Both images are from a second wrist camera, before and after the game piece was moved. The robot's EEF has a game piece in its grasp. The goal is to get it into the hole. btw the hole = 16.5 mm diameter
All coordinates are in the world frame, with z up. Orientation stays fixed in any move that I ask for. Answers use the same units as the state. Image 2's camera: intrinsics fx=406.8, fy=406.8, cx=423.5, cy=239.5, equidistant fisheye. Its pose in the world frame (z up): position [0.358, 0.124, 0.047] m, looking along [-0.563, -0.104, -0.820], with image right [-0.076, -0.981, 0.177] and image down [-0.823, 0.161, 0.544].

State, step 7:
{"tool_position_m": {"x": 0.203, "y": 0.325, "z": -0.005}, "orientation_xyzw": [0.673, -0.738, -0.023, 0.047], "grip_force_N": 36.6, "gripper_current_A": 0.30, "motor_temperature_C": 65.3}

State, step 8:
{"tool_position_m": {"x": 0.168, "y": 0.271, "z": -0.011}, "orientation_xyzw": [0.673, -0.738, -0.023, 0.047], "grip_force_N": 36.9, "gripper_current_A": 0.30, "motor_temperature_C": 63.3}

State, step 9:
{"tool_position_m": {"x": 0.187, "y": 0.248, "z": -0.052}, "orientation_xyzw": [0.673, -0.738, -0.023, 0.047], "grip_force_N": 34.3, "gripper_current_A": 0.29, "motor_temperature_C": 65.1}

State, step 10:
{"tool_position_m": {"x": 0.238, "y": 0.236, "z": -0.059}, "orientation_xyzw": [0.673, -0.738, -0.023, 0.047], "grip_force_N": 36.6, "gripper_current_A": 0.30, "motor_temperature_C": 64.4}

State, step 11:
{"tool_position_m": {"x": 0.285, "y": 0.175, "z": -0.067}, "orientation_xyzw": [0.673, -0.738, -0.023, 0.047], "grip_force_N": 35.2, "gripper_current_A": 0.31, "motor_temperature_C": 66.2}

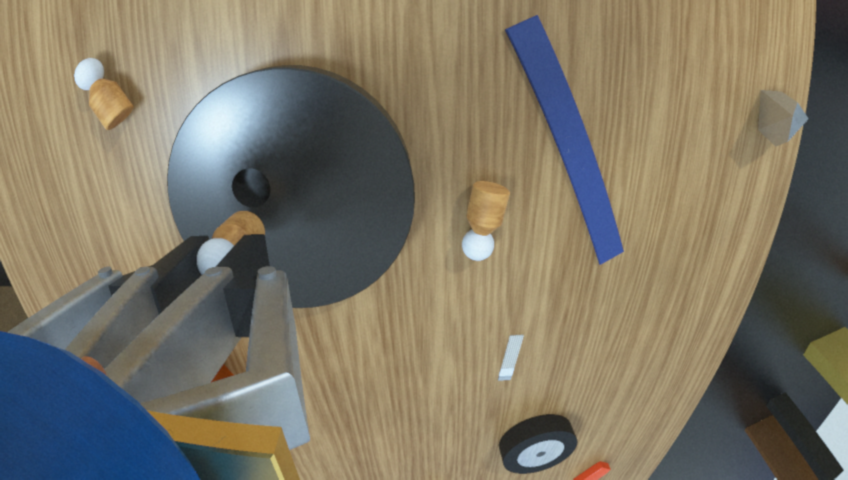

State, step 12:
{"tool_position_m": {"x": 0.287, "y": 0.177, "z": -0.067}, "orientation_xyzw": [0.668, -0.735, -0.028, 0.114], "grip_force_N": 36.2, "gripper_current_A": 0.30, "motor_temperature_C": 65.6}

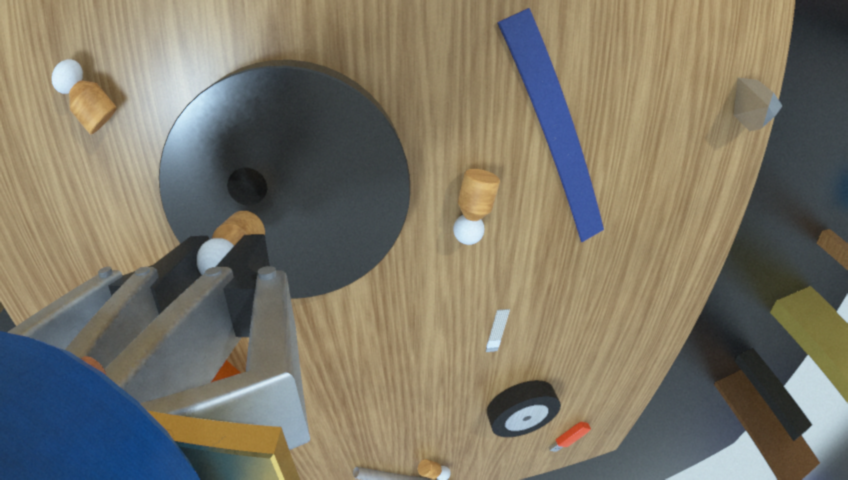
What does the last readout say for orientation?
[0.668, -0.735, -0.028, 0.114]

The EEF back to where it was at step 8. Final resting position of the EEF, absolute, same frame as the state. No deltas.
{"x": 0.168, "y": 0.271, "z": -0.011}

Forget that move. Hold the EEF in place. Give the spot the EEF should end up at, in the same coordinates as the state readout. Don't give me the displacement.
{"x": 0.287, "y": 0.177, "z": -0.067}
